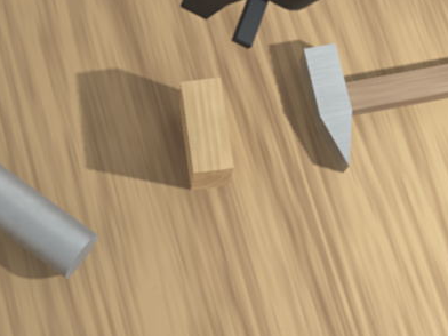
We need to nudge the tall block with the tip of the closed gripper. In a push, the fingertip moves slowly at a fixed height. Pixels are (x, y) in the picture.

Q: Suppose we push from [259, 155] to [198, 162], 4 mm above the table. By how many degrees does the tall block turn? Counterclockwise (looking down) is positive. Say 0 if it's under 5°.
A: -44
